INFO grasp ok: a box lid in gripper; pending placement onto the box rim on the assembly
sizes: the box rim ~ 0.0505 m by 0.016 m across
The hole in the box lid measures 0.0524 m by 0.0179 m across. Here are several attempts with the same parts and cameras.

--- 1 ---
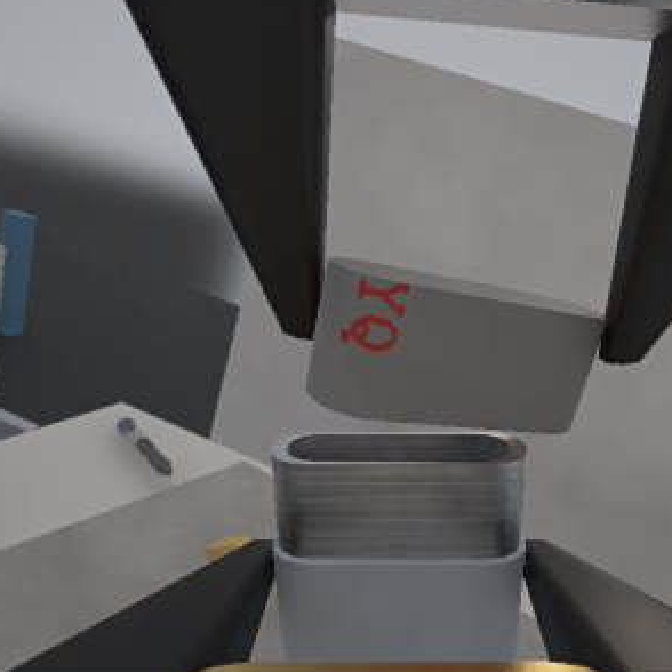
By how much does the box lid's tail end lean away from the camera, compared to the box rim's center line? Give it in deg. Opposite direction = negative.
1
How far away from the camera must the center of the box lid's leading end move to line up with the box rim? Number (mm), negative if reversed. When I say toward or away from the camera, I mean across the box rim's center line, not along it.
-0.4
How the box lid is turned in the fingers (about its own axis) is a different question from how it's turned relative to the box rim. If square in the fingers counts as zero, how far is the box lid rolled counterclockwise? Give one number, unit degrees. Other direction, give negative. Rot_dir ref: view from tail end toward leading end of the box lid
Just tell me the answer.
21
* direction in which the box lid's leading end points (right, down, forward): [-0.22, 0.92, 0.33]

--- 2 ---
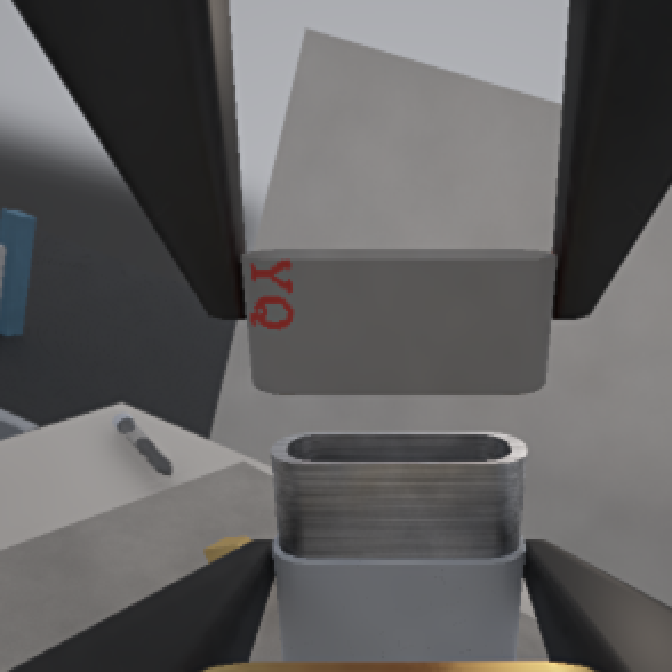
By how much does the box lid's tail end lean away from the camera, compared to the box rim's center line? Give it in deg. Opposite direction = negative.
0
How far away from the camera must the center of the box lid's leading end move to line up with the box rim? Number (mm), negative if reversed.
0.0
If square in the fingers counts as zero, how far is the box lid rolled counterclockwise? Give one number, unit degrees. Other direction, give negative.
0
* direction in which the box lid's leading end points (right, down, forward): [0.00, 0.94, 0.35]

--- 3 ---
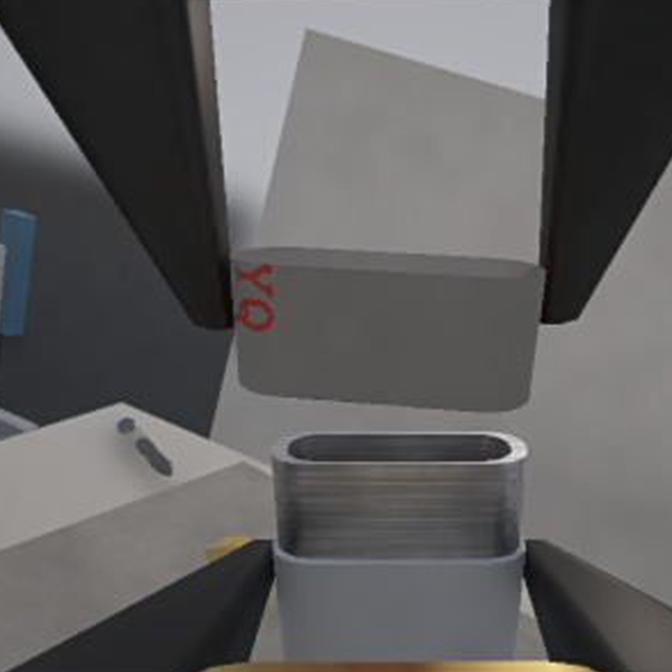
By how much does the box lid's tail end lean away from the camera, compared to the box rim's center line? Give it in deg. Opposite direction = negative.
-3
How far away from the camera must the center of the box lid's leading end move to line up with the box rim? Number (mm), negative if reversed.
0.2
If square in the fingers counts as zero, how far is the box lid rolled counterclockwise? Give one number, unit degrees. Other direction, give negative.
-7
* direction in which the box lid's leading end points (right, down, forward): [-0.04, 0.92, 0.40]

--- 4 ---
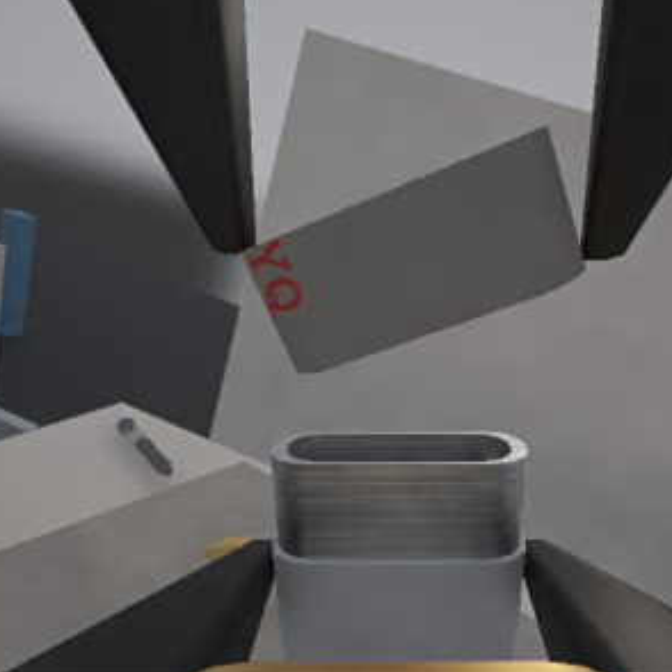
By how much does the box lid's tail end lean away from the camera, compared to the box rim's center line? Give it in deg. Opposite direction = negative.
-2
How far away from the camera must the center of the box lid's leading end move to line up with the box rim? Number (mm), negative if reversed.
1.2
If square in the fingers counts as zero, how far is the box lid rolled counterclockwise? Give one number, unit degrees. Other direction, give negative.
2
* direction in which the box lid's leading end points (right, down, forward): [0.36, 0.87, 0.34]

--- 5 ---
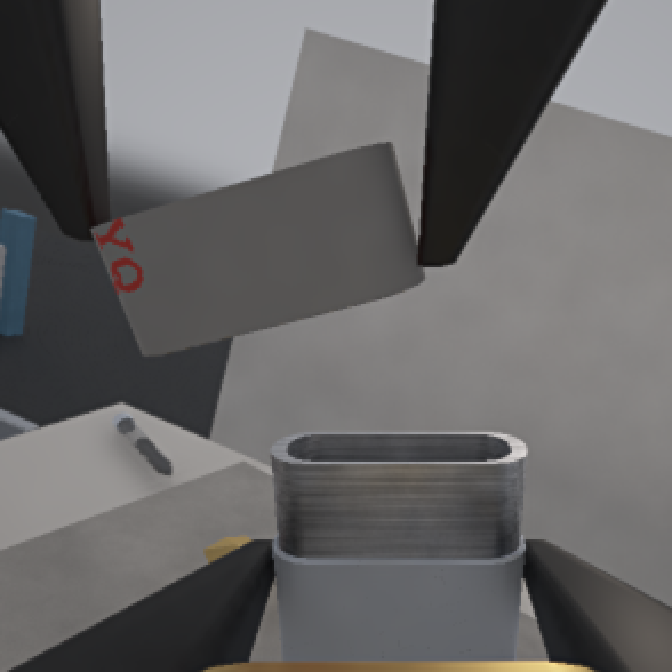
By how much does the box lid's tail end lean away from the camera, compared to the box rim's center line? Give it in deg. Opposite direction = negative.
2
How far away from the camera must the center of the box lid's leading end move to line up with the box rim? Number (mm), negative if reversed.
-4.0
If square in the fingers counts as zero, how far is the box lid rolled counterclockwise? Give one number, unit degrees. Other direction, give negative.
2
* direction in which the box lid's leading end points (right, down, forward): [0.26, 0.91, 0.33]

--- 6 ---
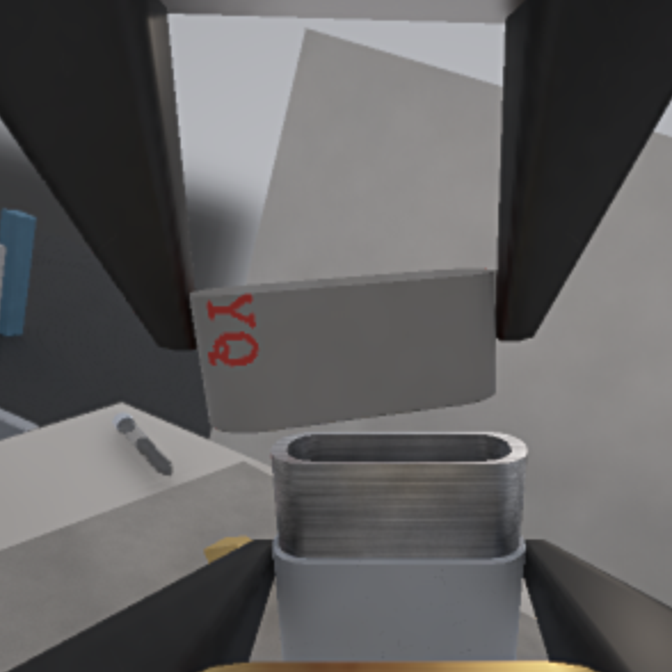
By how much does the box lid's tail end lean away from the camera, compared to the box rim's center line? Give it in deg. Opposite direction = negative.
3
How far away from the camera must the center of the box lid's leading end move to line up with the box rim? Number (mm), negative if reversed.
0.2
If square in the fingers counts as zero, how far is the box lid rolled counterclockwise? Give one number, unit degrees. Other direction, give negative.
9
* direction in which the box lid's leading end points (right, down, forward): [0.06, 0.95, 0.30]
